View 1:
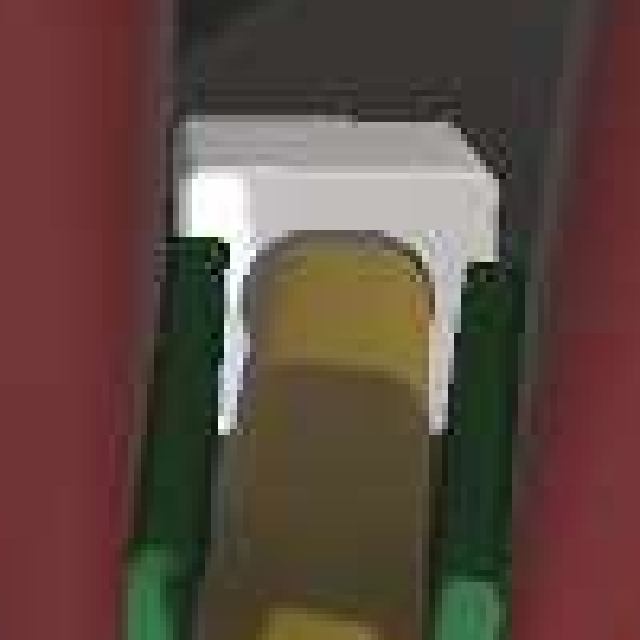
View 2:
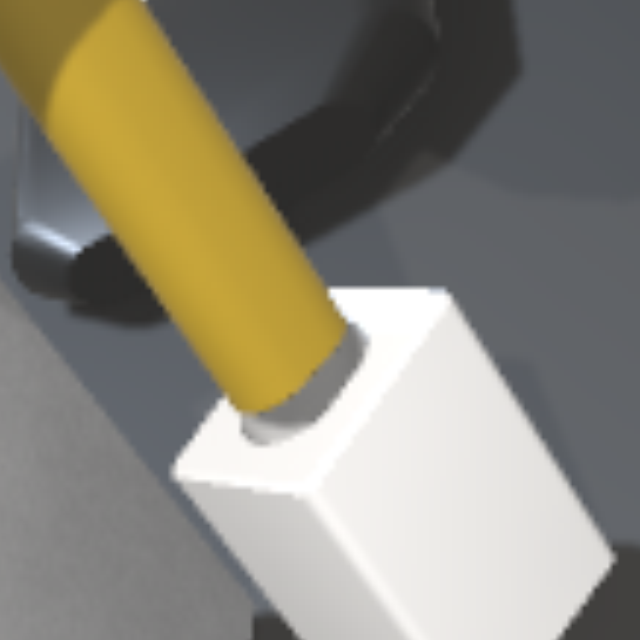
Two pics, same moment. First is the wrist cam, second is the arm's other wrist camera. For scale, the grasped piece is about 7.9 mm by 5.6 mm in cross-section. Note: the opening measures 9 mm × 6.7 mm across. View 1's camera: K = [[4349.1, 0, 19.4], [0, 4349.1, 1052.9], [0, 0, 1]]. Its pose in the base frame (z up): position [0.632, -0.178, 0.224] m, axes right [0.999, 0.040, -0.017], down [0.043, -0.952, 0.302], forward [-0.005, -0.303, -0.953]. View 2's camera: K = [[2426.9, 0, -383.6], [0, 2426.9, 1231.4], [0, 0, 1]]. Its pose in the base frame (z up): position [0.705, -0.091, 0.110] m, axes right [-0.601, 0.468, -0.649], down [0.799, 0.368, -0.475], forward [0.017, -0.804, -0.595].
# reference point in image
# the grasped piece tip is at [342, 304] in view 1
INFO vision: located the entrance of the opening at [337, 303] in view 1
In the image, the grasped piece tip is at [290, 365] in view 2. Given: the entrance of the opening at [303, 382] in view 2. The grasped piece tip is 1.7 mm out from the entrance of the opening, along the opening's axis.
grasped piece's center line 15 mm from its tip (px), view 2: [154, 161]
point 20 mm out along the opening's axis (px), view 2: [124, 128]
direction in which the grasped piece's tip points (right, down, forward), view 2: [0.64, 0.56, 0.53]
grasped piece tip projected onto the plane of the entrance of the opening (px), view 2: [304, 385]
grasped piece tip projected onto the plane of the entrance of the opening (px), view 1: [340, 299]

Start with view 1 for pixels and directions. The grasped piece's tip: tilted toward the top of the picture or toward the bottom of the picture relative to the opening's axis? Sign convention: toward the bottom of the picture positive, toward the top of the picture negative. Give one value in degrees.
-5

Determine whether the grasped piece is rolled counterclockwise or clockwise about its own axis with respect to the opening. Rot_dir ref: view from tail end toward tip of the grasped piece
clockwise

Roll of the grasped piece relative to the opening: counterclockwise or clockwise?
clockwise

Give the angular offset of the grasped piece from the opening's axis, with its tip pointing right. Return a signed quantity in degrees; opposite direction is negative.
4

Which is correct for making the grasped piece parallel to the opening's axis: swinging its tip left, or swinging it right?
left
